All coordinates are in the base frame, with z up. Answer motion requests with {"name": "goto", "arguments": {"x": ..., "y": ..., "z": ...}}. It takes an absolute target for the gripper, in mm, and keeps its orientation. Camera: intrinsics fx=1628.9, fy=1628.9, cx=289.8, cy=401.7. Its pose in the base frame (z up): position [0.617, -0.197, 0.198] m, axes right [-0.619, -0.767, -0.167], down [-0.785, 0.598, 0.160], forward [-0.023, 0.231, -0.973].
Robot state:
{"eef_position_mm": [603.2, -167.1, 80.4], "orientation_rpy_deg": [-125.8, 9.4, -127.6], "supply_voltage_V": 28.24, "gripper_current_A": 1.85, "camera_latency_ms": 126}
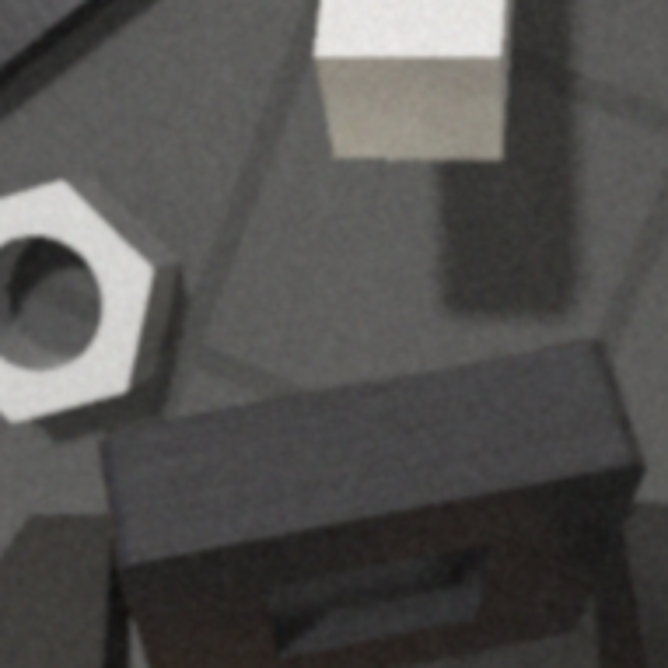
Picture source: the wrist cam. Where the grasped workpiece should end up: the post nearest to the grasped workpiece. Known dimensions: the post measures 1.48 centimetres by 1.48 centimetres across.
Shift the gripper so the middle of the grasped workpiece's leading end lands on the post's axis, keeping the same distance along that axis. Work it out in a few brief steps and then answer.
Now at [603.2, -167.1, 80.4]
Move by [-1.4, -1.8, 0.2]
x: 603.2 - 1.4 = 601.8
y: -167.1 - 1.8 = -168.9
z: 80.4 + 0.2 = 80.6
Final answer: {"name": "goto", "arguments": {"x": 601.8, "y": -168.9, "z": 80.6}}
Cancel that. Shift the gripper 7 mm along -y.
{"name": "goto", "arguments": {"x": 603.2, "y": -174.1, "z": 80.4}}
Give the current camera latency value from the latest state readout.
126 ms
